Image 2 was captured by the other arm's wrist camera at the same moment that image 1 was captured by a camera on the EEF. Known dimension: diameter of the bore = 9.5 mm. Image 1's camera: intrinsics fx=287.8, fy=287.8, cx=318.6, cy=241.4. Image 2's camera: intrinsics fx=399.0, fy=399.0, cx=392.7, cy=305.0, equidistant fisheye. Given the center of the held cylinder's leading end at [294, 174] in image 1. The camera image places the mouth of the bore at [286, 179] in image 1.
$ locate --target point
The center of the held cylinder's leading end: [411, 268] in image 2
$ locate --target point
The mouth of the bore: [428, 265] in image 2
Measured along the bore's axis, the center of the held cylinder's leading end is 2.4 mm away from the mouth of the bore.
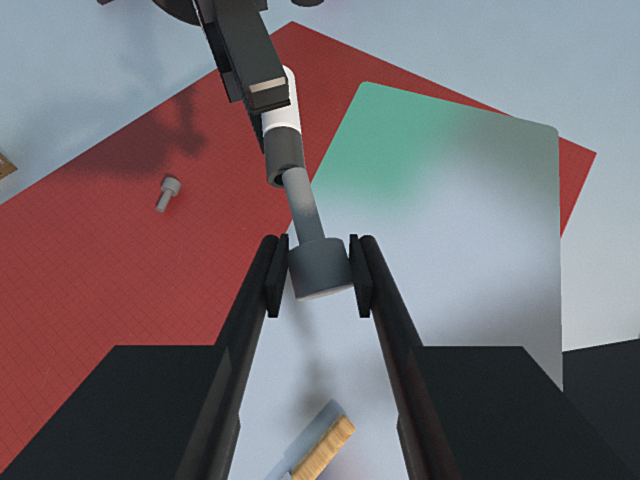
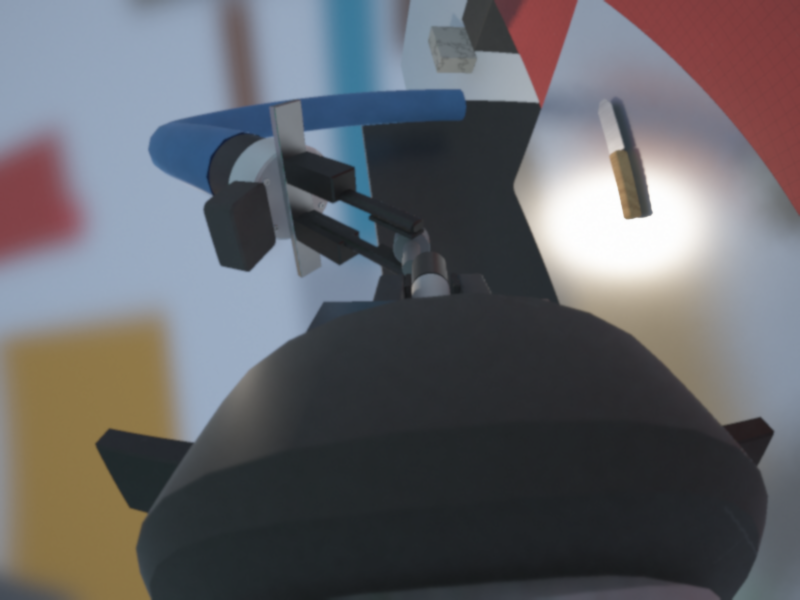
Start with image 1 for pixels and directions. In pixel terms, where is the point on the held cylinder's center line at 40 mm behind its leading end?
[325, 288]

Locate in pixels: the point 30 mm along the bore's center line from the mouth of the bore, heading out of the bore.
[295, 259]

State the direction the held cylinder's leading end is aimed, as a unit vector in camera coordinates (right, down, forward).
[-0.26, -0.93, 0.27]

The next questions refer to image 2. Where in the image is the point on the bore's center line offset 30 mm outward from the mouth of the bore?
[426, 236]

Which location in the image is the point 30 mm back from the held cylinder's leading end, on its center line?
[411, 246]

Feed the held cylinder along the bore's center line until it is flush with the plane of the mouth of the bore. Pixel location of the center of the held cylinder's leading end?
[411, 271]

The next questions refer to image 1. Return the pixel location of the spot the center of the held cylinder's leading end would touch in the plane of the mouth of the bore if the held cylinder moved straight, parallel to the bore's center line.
[293, 168]

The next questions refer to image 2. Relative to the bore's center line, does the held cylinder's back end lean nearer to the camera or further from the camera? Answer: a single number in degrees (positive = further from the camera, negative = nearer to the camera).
8

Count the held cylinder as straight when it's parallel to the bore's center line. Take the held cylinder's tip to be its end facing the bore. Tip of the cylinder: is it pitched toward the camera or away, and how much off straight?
Toward, 8°

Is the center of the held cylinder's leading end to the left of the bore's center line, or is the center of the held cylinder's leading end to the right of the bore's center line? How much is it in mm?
Left, 7.4 mm

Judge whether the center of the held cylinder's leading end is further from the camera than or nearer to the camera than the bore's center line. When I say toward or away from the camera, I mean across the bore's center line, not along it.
Further

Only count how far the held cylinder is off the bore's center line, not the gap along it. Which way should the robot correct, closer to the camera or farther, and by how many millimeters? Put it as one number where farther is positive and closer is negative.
-2.6 mm
